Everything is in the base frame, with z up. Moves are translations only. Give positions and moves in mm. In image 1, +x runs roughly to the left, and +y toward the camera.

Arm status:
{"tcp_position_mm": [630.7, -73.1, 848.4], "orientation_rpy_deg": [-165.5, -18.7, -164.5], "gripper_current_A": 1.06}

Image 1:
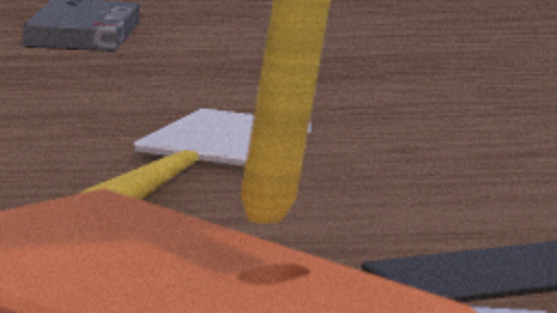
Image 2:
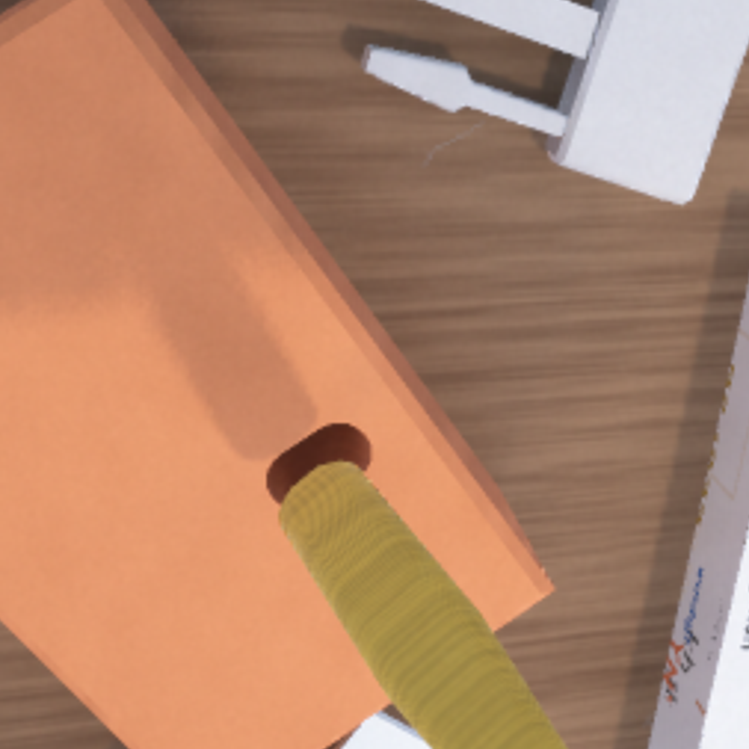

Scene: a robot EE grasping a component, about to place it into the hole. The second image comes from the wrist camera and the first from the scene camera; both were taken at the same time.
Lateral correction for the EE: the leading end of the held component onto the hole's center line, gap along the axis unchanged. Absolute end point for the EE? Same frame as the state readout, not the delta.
[629.0, -72.4, 848.4]

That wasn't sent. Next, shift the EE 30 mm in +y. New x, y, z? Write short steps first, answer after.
Now at [630.7, -73.1, 848.4]
Move by [0.0, 30.0, 0.0]
x: 630.7 + 0.0 = 630.7
y: -73.1 + 30.0 = -43.1
z: 848.4 + 0.0 = 848.4
=> [630.7, -43.1, 848.4]
